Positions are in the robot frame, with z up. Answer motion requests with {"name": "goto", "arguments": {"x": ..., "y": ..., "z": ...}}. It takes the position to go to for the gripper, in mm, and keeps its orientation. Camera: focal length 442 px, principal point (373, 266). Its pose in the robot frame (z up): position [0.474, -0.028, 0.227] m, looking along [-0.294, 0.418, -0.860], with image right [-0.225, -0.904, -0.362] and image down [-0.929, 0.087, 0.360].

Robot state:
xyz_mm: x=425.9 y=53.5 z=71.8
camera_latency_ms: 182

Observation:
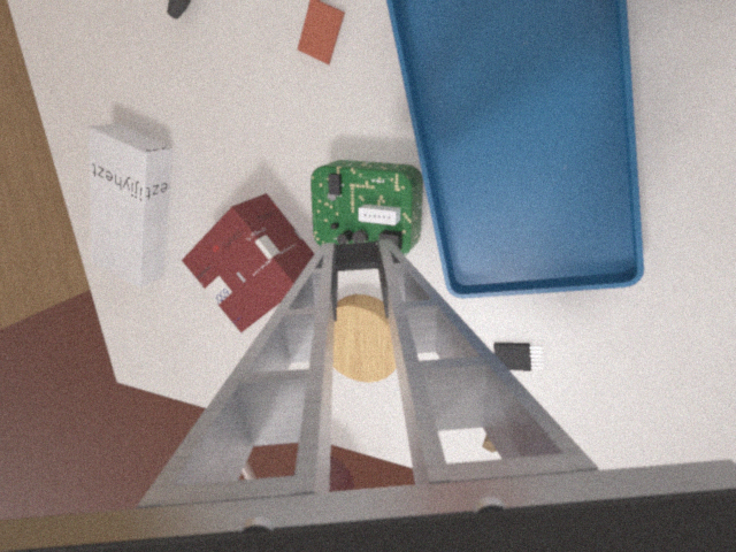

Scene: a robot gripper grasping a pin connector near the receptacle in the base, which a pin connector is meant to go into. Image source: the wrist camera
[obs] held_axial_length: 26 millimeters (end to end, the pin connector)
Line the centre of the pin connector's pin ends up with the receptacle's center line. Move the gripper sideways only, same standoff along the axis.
{"name": "goto", "arguments": {"x": 428.1, "y": 56.6, "z": 71.8}}
